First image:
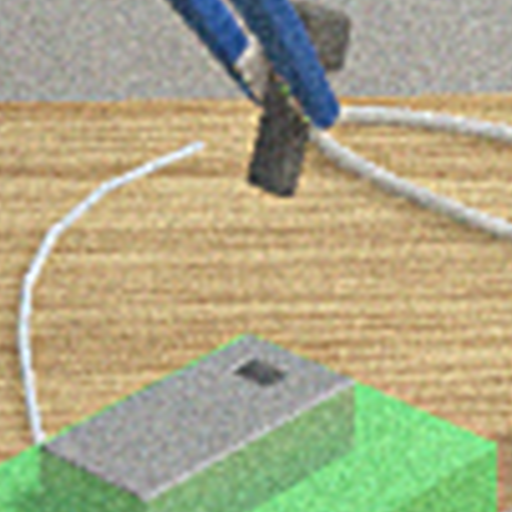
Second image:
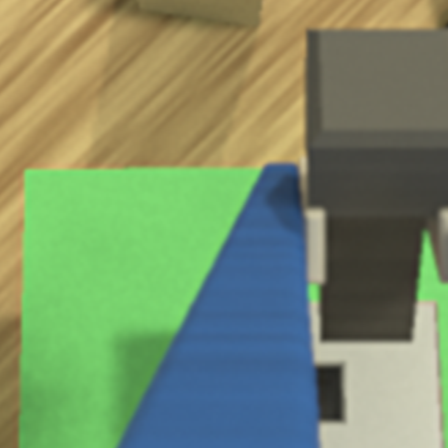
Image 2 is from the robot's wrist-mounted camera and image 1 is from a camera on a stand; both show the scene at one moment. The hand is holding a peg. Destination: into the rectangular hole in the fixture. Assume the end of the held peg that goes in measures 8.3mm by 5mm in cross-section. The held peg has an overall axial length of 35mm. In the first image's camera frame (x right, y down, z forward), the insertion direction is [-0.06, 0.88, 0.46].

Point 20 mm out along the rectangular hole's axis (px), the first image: (256, 280)
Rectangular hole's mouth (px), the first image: (258, 372)
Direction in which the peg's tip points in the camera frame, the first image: [-0.23, 0.96, 0.16]
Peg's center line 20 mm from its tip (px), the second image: (374, 191)
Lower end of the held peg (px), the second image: (365, 319)
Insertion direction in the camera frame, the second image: [-0.03, 0.35, 0.94]
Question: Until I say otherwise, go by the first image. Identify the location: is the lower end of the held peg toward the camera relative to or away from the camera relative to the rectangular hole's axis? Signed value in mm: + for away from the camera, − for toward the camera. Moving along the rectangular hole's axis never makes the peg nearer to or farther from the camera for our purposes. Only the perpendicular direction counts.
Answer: -2.4
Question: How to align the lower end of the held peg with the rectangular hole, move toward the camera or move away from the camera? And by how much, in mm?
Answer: 2.4 mm away
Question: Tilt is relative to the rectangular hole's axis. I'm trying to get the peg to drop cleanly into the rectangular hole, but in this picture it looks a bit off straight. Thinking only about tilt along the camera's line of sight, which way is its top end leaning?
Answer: Away from the camera
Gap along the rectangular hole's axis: 40.1 mm
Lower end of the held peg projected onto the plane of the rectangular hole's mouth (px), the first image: (273, 378)
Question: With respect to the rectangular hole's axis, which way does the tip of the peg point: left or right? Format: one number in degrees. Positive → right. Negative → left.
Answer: -12.7
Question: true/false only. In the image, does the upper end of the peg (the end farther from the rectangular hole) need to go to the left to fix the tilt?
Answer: true
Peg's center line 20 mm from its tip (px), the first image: (293, 85)
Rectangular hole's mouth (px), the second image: (299, 393)
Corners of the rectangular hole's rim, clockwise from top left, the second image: (255, 365), (341, 364), (343, 421), (256, 422)
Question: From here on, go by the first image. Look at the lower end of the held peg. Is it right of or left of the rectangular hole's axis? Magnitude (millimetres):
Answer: 2.7 mm right
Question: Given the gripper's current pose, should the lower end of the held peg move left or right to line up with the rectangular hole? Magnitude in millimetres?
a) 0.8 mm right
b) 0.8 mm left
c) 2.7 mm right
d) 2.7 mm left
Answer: d
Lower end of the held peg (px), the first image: (270, 190)
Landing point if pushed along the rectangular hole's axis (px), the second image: (332, 390)
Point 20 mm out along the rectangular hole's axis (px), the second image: (310, 361)
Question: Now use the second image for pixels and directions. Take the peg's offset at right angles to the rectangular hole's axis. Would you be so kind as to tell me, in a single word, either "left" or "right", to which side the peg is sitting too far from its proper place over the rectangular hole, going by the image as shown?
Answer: right
